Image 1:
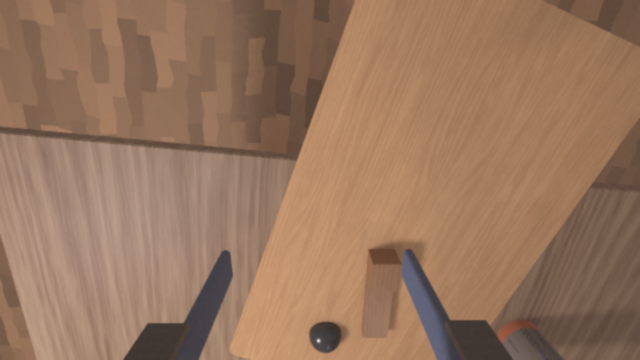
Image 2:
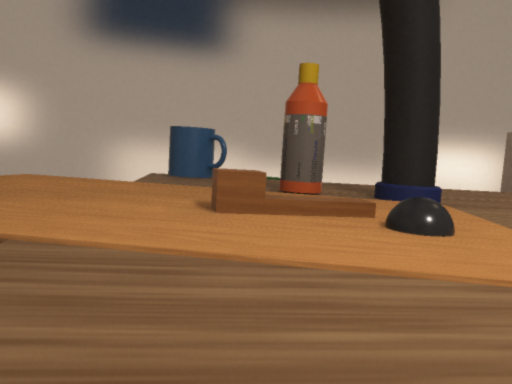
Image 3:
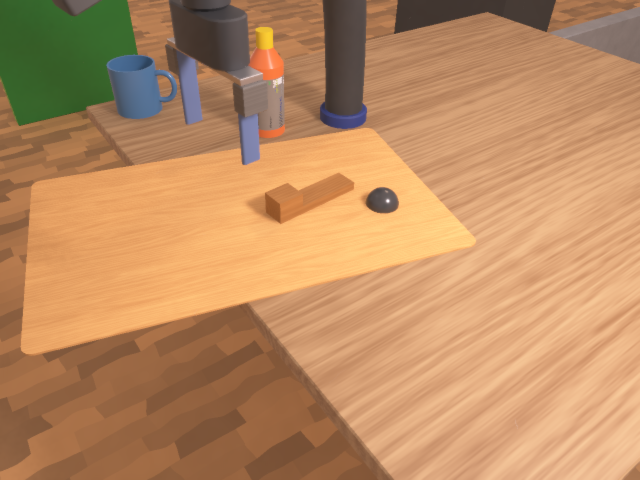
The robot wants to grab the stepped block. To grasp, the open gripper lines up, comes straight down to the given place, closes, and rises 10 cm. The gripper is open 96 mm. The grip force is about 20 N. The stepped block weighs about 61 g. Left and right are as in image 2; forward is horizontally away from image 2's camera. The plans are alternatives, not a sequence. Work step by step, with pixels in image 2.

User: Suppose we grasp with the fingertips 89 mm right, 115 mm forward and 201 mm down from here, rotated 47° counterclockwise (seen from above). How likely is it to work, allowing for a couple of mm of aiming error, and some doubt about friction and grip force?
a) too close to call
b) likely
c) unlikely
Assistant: Open fingertips: (159, 195) and (248, 207)
Their height above the table: 7 mm
Way in: clear.
The fingers overlap it by 28 mm from their tips.
They meet a corner or a slope.
That's too steep for friction to hold.
Answer: c

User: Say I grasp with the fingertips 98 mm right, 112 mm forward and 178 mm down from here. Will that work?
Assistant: Open fingertips: (206, 172) and (221, 179)
Their height above the table: 30 mm
Way in: clear.
The fingers overlap it by 6 mm from their tips.
Width at the pads: 35 mm
Once gripped, the pads press on it head-on.
Weight: about 61 g
Center of mass: (275, 198), 52 mm horizontally from the middle of where it's gripped
The pads can hold that.
Answer: Yes

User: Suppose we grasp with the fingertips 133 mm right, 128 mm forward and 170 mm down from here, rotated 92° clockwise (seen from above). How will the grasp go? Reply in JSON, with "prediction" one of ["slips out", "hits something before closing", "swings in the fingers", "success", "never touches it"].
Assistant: Open fingertips: (199, 164) and (305, 170)
Their height above the table: 38 mm
Way in: clear.
Between the pads: nothing. They close 3 mm short of it.
Answer: {"prediction": "never touches it"}

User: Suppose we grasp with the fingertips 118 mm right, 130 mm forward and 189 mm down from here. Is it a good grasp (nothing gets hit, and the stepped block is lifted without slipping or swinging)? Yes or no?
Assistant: Open fingertips: (227, 183) and (247, 194)
Their height above the table: 18 mm
Way in: clear.
The fingers overlap it by 17 mm from their tips.
Width at the pads: 37 mm
Once gripped, the pads press on it about 5° from head-on.
Weight: about 61 g
Center of mass: (275, 198), 34 mm horizontally from the middle of where it's gripped
The pads can hold that.
Answer: Yes
